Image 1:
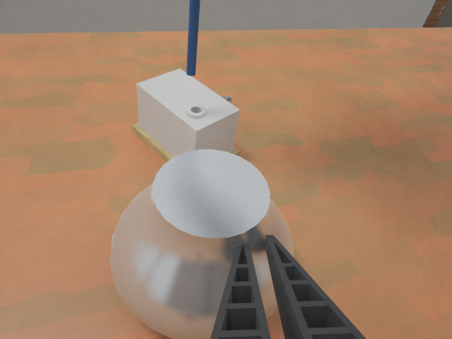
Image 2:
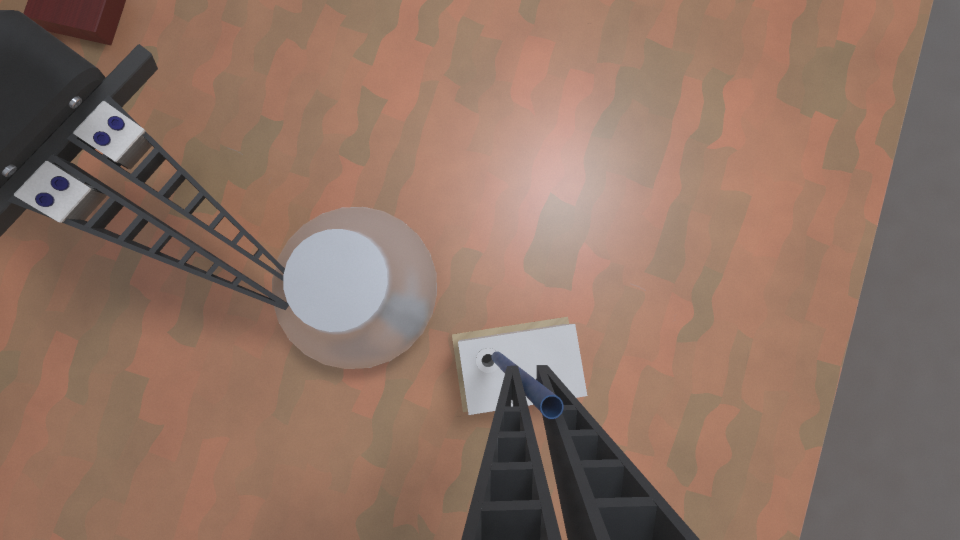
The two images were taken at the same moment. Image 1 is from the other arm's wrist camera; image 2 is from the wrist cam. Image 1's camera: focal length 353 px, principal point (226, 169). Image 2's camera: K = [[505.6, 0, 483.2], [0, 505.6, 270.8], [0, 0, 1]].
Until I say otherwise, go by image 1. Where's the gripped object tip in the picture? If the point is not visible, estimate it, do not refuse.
(190, 73)

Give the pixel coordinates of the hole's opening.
(196, 109)

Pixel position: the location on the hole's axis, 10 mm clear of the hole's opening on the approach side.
(197, 95)

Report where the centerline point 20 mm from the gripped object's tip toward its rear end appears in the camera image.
(192, 39)

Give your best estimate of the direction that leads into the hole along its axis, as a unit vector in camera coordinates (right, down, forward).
[-0.12, 0.70, 0.70]

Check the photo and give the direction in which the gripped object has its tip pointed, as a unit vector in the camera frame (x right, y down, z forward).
[-0.12, 0.74, 0.66]

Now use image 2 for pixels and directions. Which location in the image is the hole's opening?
(488, 360)

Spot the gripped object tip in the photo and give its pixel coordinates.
(497, 357)

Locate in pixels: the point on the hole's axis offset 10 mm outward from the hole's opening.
(488, 361)

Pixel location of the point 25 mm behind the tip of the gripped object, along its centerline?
(503, 362)

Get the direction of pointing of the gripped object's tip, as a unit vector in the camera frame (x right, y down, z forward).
[-0.07, 0.08, 0.99]

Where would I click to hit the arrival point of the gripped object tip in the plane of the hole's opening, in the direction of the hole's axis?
(494, 354)

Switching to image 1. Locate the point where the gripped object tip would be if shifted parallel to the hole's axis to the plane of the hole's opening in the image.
(189, 108)

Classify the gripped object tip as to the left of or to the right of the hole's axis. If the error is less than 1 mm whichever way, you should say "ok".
Left

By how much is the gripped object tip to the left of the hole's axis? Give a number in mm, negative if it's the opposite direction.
4.4

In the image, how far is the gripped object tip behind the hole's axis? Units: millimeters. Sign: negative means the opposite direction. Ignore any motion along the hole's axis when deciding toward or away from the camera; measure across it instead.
1.0

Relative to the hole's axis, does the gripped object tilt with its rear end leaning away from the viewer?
Yes

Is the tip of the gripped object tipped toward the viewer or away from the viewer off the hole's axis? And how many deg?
Toward, 3 degrees

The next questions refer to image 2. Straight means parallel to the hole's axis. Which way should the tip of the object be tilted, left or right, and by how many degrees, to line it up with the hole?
Right, 3 degrees
